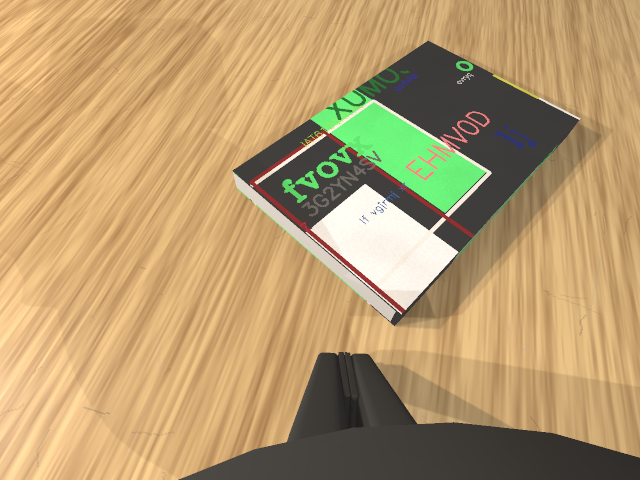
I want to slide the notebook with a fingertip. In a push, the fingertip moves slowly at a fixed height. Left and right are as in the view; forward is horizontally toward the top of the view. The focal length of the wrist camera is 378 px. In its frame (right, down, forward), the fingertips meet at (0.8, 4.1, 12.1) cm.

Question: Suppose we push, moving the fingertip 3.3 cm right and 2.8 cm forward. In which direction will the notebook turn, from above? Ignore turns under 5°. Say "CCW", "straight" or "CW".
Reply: CCW
